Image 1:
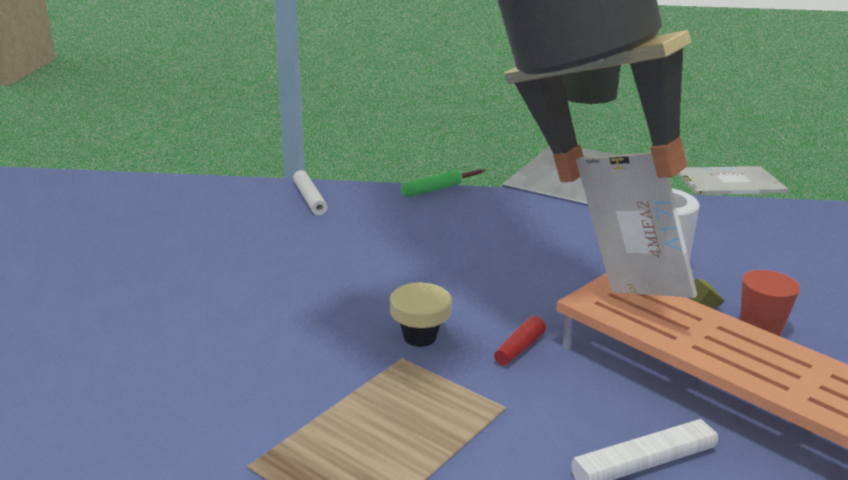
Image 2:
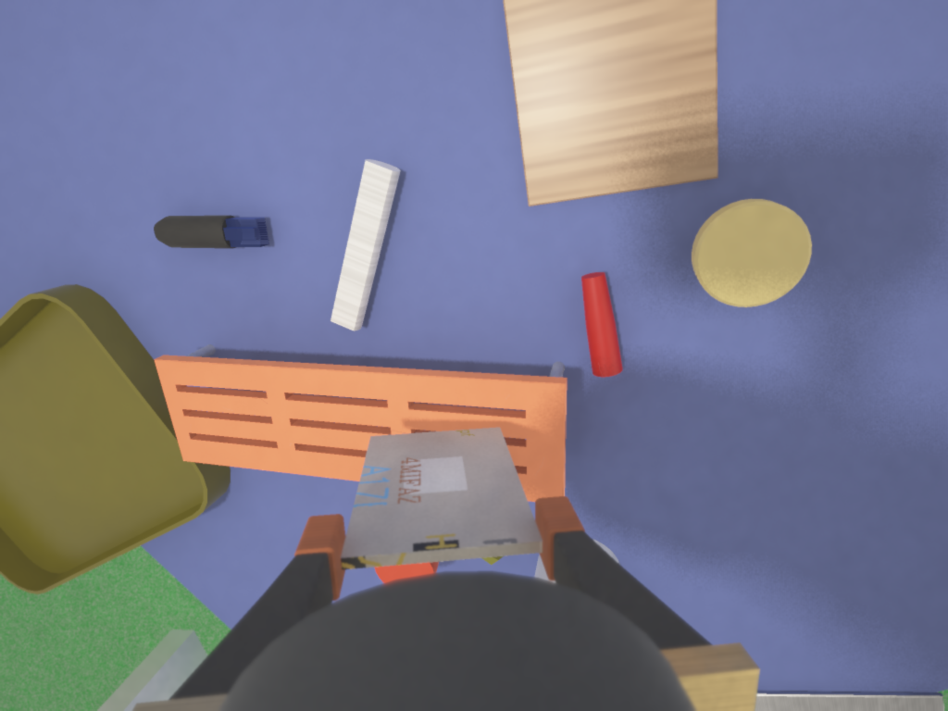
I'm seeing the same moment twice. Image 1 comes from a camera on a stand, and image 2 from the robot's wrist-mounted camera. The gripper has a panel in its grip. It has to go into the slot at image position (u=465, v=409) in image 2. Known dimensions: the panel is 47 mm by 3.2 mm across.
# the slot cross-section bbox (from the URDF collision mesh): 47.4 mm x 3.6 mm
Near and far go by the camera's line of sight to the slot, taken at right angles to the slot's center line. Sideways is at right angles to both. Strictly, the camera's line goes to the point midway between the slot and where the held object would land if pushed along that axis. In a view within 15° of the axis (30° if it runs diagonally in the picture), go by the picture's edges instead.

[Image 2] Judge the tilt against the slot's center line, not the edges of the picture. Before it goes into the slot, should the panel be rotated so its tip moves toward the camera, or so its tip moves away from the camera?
It should be rotated so its tip moves toward the camera.

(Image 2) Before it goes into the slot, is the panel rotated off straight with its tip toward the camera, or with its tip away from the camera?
It's rotated with its tip away from the camera.

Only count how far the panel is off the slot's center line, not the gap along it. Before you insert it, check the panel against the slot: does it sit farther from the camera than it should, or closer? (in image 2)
Farther

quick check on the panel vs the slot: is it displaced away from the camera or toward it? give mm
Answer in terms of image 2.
away from the camera, 5.4 mm

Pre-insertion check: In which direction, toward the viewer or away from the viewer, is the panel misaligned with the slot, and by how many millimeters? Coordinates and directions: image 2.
Away from the viewer, 5.4 mm

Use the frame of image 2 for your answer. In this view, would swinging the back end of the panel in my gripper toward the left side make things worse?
No

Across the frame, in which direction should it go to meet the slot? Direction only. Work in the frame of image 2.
right

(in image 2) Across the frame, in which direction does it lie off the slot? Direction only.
left

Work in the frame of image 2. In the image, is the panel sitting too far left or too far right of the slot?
Left
